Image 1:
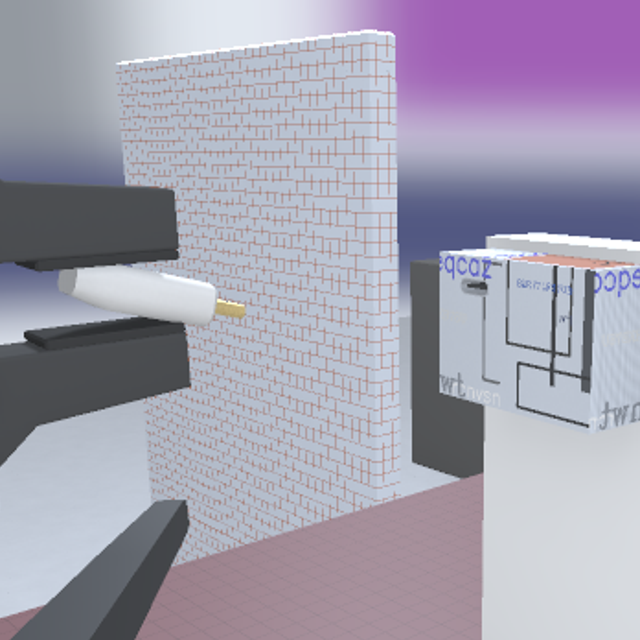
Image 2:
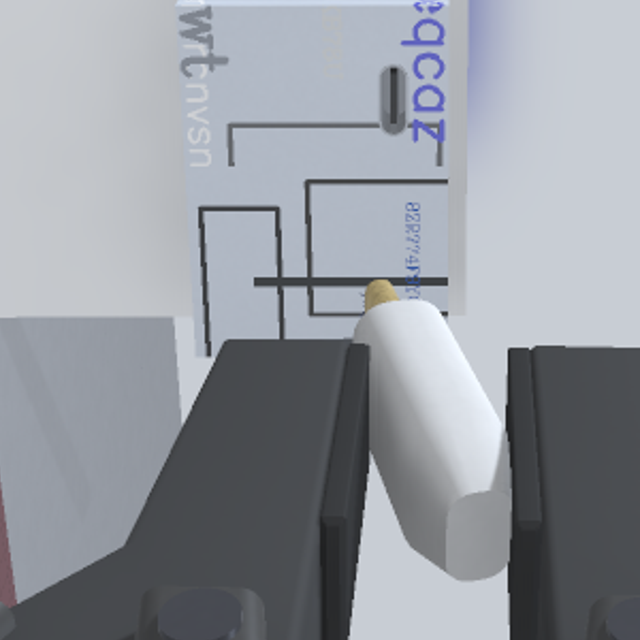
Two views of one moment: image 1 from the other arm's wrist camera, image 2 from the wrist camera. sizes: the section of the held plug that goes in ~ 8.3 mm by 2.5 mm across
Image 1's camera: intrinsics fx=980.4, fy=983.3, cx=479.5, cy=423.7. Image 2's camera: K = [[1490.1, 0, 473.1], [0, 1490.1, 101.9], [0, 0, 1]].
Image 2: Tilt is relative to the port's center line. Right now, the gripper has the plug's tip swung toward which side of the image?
Left

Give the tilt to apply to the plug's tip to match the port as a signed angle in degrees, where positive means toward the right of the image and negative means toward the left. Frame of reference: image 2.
+15°
